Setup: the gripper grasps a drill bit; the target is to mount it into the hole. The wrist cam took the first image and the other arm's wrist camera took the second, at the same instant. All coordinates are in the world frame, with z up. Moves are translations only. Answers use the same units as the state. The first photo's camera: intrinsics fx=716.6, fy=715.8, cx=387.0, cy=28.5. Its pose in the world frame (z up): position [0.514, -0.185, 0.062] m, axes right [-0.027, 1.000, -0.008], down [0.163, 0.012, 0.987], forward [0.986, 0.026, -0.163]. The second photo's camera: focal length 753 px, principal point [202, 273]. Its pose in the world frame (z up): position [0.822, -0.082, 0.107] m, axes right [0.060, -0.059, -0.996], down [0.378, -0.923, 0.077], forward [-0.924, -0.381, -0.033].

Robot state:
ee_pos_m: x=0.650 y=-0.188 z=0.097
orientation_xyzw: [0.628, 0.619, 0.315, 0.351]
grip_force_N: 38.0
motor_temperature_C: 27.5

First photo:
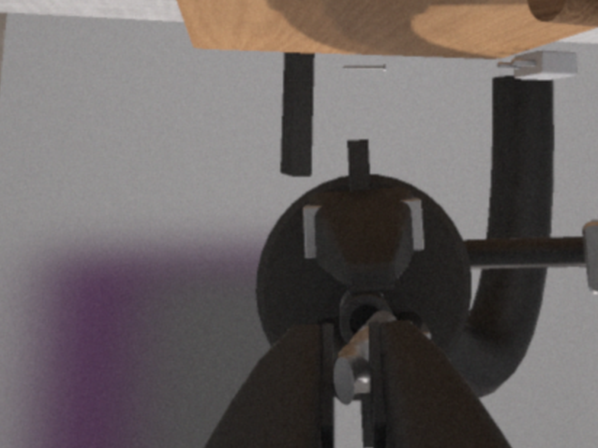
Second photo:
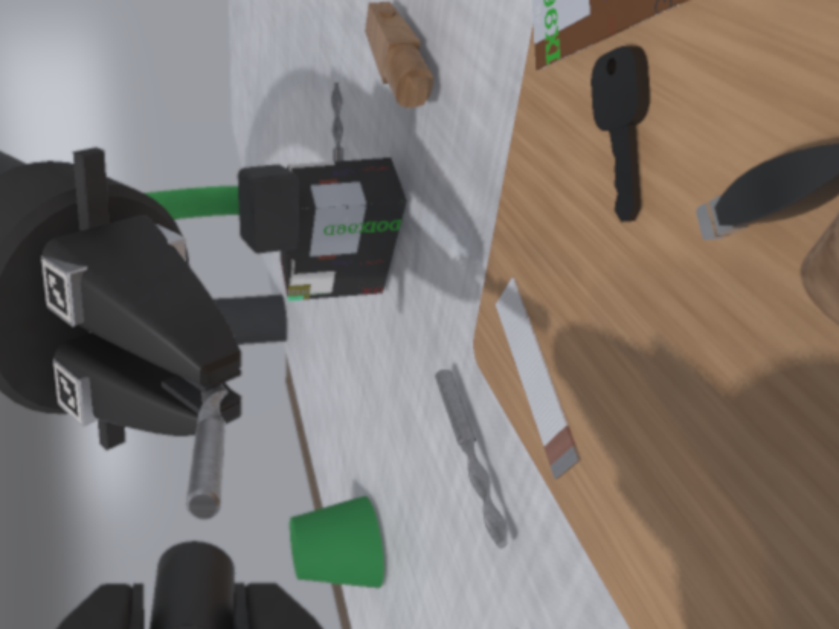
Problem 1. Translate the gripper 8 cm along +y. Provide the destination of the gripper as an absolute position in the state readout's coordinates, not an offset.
x=0.650 y=-0.108 z=0.097

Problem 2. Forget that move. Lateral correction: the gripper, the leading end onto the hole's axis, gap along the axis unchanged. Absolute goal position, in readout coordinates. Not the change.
x=0.650 y=-0.192 z=0.098
